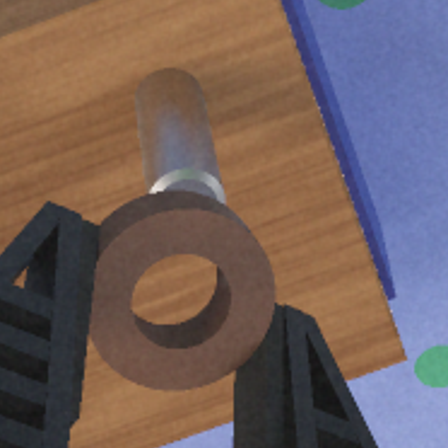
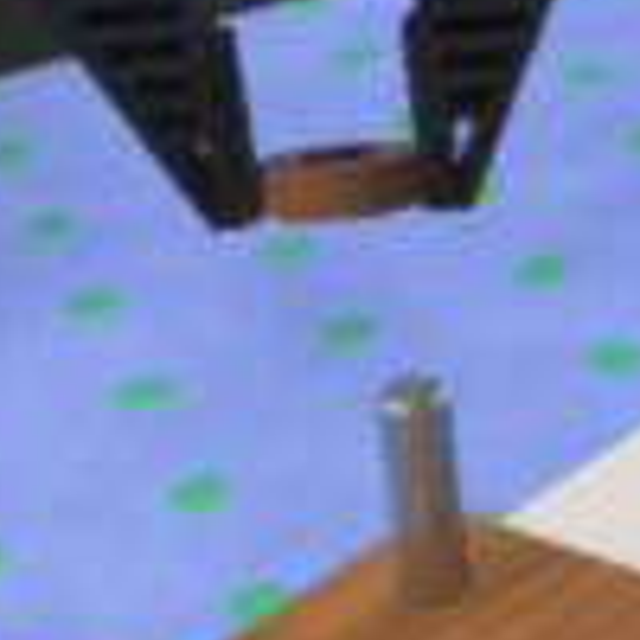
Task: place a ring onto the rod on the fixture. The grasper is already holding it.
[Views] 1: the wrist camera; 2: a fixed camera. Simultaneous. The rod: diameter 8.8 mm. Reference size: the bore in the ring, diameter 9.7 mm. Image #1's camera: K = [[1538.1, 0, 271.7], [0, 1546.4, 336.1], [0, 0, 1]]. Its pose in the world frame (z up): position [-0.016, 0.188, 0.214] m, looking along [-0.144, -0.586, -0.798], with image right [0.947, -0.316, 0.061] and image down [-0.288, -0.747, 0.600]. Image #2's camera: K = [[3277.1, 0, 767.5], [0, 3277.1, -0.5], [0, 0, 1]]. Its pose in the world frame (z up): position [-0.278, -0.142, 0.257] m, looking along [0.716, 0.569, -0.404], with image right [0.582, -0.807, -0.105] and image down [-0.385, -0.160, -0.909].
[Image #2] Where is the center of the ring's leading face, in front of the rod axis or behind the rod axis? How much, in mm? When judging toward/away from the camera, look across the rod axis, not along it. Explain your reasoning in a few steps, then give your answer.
Image #2: leading end at (343, 207), rod at (412, 389)
Image #1: leading end at (169, 279), rod at (187, 206)
Let g be the gap along the axis, d the offset away from image #2's camera, and s the offset to the right in image #2
s ≈ -5.5 mm
In image #2 it looks 21.5 mm out along the axis: 0.89 g + 0.45 d = 21.5
In image #1 it looks 6.7 mm out along the axis: 0.51 g - 0.72 d + 0.46 s = 6.7
Solving: g = 22.6 mm, d = 3.2 mm
Answer: Behind, 3.2 mm
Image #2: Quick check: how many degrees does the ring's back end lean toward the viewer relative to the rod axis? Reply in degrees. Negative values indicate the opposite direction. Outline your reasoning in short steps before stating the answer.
If it were straight, the ring would be seen about 67° from end-on
It's seen about 80° from end-on
Its back end leans 80 - 67 = 13° away from the viewer, so its leading end points toward the viewer
Answer: -13
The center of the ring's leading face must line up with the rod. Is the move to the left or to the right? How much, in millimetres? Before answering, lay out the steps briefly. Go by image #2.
Leading end at (343, 207), rod at (412, 389)
Gap along the axis ≈ 22.5 mm
Pushed straight on, it lands at (363, 383)
Its miss has a component of 47.8 px to the left
Scale that way ≈ 8.65 px/mm
Offset = 47.8 / 8.65 = 5.5 mm
Answer: Right, 5.5 mm
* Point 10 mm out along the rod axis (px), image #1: (195, 254)
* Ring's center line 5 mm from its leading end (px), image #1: (179, 297)
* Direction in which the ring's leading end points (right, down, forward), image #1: [-0.25, -0.38, 0.89]
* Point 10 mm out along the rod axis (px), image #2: (403, 311)
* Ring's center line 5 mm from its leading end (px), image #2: (339, 164)
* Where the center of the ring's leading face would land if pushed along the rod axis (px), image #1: (153, 167)
